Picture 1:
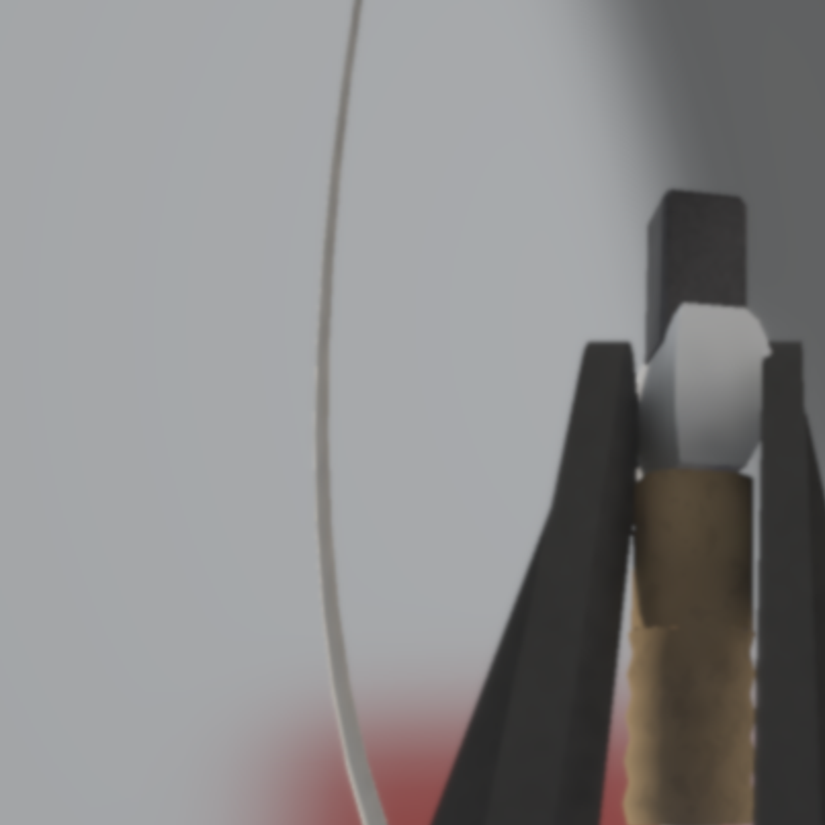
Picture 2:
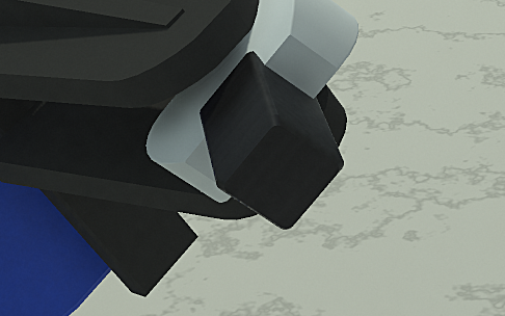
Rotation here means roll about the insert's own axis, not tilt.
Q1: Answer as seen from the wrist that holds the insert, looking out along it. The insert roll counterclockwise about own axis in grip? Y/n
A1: no

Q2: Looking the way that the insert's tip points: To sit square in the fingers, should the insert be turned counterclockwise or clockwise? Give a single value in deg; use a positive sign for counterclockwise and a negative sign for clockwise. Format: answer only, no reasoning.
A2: 17
